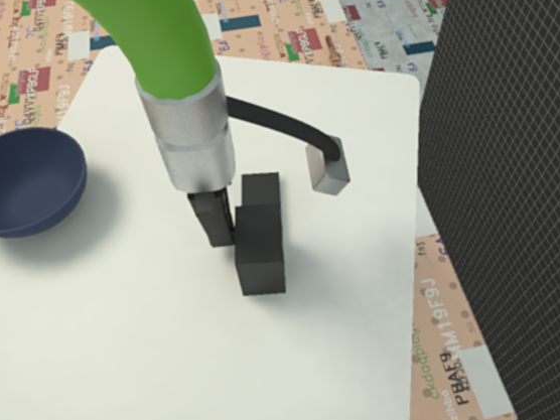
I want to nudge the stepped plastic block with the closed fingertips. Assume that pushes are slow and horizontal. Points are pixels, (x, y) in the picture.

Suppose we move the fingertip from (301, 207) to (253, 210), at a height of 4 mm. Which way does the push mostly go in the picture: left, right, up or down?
left

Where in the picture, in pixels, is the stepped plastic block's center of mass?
(261, 242)

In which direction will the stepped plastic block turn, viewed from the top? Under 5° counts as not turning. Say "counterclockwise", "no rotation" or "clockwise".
counterclockwise
